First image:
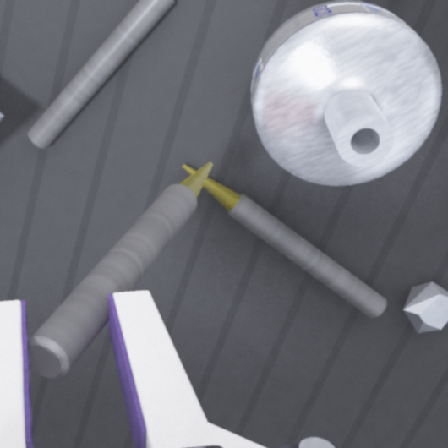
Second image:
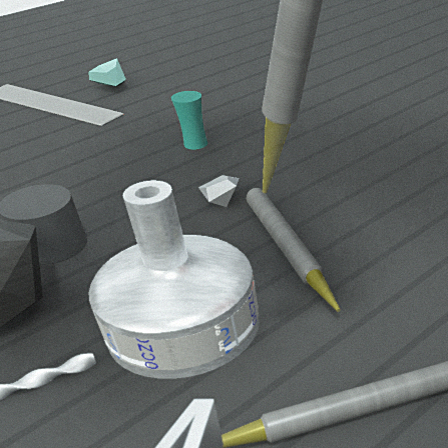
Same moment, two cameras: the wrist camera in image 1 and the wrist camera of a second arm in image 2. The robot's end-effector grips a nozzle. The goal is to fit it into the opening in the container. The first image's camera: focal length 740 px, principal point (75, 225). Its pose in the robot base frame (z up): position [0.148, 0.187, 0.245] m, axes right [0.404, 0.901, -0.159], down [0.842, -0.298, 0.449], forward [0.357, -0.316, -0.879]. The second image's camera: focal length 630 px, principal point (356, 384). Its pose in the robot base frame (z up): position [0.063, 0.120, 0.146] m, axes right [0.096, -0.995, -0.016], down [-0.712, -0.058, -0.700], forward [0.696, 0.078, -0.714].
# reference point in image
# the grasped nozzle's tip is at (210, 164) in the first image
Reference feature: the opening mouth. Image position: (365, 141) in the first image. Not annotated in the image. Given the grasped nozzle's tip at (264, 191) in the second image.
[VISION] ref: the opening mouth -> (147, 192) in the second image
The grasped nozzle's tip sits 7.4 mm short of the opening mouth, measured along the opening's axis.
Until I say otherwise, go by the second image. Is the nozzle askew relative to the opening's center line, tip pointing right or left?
Left
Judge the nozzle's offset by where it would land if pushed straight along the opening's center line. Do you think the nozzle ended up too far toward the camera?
Yes
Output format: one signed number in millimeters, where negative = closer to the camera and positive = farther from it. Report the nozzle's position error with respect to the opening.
-23.7
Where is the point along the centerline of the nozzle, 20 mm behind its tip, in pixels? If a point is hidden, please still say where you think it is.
(277, 126)
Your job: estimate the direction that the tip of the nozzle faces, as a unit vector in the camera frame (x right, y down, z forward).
[-0.27, 0.58, 0.77]
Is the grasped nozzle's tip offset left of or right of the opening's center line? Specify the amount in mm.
32.4 mm right
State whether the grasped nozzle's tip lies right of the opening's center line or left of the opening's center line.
Right
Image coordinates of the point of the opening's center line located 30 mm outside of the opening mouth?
(118, 88)
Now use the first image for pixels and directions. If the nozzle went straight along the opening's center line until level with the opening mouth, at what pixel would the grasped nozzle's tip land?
(210, 154)
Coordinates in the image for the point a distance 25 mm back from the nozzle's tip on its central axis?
(177, 203)
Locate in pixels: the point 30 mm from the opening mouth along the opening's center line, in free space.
(389, 187)
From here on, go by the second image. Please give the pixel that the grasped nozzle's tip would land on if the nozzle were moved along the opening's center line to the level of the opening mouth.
(267, 215)
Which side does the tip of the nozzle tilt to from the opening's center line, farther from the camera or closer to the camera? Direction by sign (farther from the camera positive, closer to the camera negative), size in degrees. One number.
11
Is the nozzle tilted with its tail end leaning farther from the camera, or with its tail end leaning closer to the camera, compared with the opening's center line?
Closer
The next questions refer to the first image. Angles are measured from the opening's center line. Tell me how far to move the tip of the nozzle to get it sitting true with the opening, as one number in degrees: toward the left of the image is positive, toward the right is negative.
17°
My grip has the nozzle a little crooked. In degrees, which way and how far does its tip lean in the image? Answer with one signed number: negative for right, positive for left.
-17°
